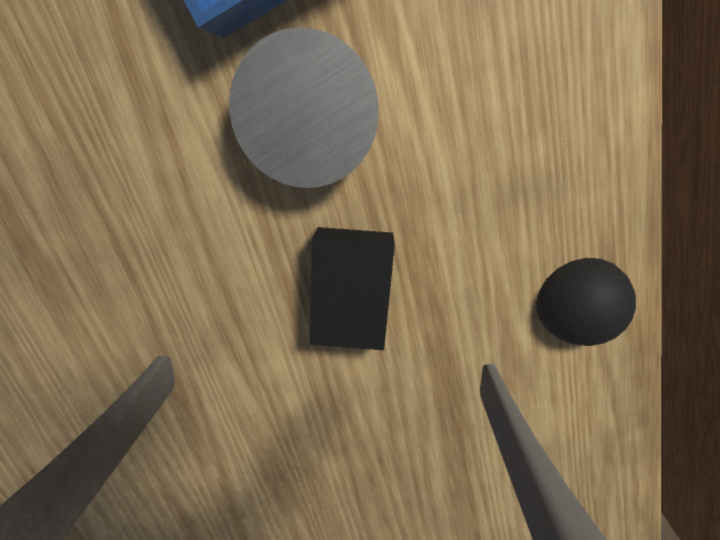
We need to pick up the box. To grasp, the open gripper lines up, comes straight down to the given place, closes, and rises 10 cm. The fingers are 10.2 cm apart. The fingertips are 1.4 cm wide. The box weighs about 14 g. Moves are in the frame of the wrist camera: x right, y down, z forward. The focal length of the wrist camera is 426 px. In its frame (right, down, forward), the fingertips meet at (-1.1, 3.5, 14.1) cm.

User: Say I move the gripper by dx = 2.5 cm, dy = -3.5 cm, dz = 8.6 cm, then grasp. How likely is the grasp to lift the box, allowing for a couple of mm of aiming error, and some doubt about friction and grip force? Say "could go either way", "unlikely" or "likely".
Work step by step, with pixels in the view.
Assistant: Open fingertips: (290, 267) and (482, 271)
Their height above the table: 1.4 cm
Way in: clear.
The fingers overlap it by 0.8 cm from their tips.
Width at the pads: 4.3 cm
Once gripped, the pads press on it about 10° from head-on.
Weight: about 14 g
Center of mass: (351, 288), 1.3 cm horizontally from the middle of where it's gripped
The pads can hold that.
Answer: likely
